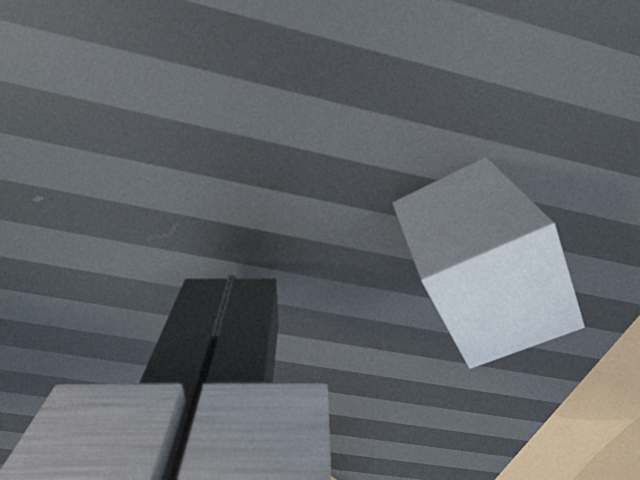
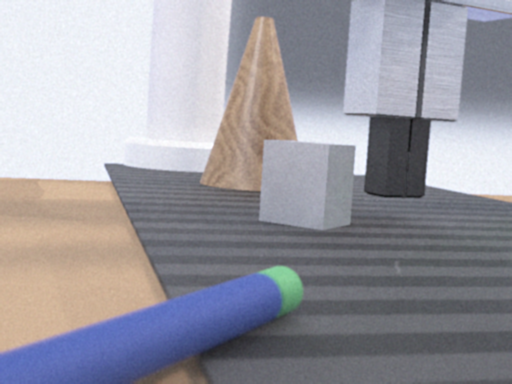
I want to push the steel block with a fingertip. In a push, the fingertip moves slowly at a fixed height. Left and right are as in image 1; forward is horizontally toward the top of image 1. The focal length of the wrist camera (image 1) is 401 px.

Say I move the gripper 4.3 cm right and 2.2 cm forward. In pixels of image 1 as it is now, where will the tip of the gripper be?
[415, 220]

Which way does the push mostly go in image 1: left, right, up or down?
right

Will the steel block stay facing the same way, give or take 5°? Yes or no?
No
